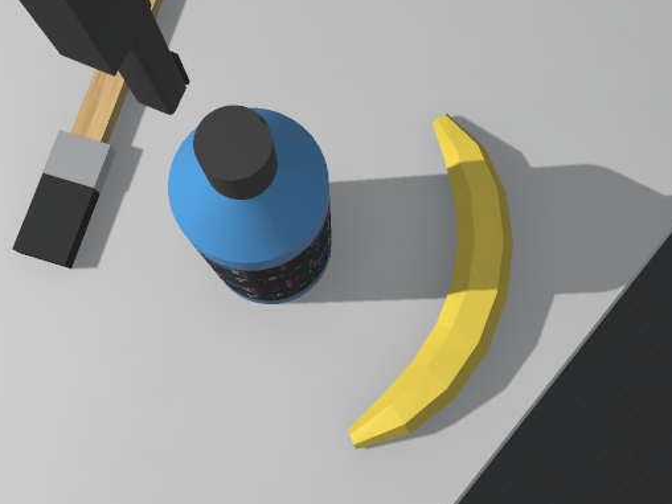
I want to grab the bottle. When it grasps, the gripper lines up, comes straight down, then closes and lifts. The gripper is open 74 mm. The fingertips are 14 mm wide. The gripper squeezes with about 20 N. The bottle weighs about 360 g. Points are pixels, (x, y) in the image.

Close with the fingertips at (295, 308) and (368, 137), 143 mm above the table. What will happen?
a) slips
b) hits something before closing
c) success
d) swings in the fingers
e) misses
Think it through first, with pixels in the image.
Way in: clear.
Between the pads: nothing. They close 12 mm to the side of it.
Answer: e
